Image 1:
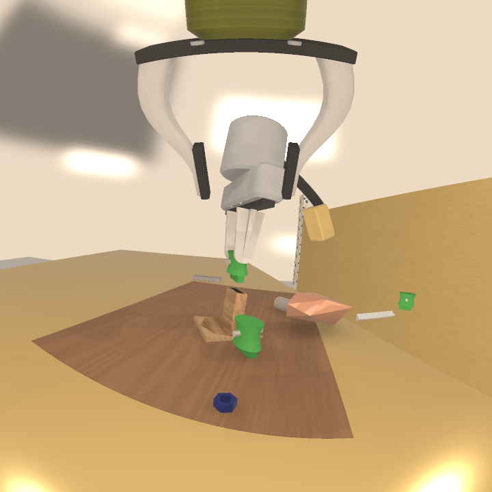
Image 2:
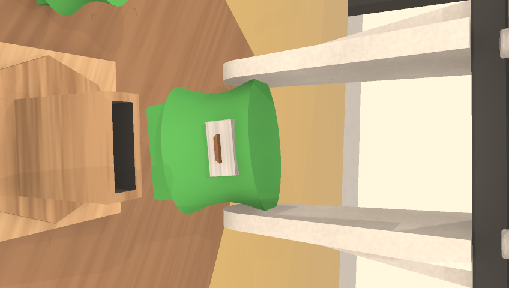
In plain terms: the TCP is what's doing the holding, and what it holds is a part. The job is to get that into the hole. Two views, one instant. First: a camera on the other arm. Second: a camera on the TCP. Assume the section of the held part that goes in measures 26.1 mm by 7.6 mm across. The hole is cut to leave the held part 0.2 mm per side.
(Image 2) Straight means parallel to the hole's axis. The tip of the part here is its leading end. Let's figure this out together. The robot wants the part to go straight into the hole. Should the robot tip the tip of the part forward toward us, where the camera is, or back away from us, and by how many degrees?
Back away from us, 7 degrees.
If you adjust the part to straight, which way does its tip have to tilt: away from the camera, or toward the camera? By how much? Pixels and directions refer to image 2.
Away from the camera, 7 degrees
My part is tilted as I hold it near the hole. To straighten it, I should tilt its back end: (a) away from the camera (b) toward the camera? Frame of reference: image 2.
b
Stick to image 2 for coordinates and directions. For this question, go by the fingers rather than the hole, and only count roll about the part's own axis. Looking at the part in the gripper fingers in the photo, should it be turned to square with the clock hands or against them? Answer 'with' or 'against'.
with
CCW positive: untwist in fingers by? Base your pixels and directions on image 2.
-2°
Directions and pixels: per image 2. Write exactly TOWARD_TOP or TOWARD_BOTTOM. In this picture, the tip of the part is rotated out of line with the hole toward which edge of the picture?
TOWARD_BOTTOM
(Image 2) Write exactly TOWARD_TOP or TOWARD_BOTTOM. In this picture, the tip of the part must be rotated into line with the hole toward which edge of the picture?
TOWARD_TOP
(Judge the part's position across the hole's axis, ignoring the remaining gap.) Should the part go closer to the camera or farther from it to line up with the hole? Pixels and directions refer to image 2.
Closer
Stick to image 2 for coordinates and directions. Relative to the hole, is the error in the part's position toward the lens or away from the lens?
Away from the lens
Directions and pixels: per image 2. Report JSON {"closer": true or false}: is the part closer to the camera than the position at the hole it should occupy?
{"closer": false}
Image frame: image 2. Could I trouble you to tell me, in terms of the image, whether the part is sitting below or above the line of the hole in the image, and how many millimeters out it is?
Below, 2 mm
